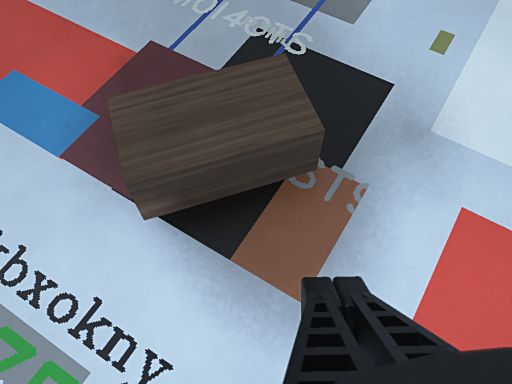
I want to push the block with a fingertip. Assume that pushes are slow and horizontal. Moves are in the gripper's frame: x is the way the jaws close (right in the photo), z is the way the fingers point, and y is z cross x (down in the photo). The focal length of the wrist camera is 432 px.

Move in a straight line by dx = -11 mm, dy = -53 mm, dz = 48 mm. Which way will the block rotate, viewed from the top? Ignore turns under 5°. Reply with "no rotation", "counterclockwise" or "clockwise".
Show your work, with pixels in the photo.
The push goes from (331, 298) to (285, 115).
In the photo, it goes mostly up.
The center of mass is at (216, 135). Projected to the push's height, it's at (214, 126).
The push's line passes right of the center of mass.
Pushing up, right of the center of mass, turns it counterclockwise.
Answer: counterclockwise
